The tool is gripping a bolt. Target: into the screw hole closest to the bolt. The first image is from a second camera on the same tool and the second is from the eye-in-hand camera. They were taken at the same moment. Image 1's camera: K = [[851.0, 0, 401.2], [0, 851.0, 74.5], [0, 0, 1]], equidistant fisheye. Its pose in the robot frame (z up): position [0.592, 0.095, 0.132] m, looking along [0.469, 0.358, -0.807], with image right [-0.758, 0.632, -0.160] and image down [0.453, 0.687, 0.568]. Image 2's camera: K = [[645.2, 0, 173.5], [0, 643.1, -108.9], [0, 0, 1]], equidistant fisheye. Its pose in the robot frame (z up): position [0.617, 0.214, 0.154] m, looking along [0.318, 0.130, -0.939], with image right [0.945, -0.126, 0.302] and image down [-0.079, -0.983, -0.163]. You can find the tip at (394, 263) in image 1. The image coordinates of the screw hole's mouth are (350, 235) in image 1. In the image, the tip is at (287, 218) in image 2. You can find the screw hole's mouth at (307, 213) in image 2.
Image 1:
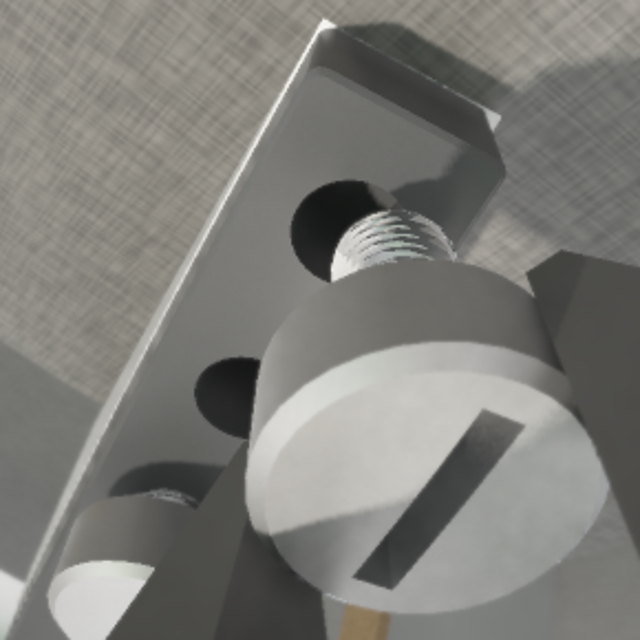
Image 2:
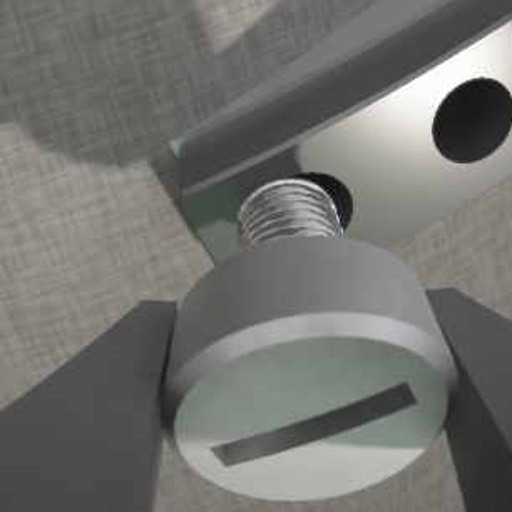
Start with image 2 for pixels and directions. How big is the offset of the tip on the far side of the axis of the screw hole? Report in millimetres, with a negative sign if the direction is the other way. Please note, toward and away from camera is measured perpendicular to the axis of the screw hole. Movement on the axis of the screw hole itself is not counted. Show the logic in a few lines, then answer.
Image 2: tip at (287, 218), screw hole at (307, 213)
Image 1: tip at (394, 263), screw hole at (350, 235)
Let g be the gap along the axis, d the offset away from image 2's camera, and s the offset to the right in image 2
s ≈ -4.2 mm
In image 2 it looks -0.4 mm out along the axis: 0.51 g + 0.86 d + 0.02 s = -0.4
In image 1 it looks 4.0 mm out along the axis: 0.46 g - 0.5 d + 0.74 s = 4.0
Solving: g = 9.2 mm, d = -5.8 mm
So: -5.8
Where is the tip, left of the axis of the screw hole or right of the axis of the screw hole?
left
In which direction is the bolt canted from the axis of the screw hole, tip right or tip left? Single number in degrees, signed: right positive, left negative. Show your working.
Tip at (287, 218)
50 mm back along its center line: (308, 393)
If it were straight, that would be at (336, 388)
The difference has a component of 28.2 px left
At about 7.64 px/mm, that's 28.2 / 7.64 = 3.7 mm
Its rear end leans asin(3.7 / 50) = 4° that way, so its tip points right
So: 4
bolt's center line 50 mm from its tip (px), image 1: (427, 464)
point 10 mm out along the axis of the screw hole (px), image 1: (348, 264)
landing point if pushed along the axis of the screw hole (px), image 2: (281, 198)
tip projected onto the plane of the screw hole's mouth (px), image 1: (393, 236)
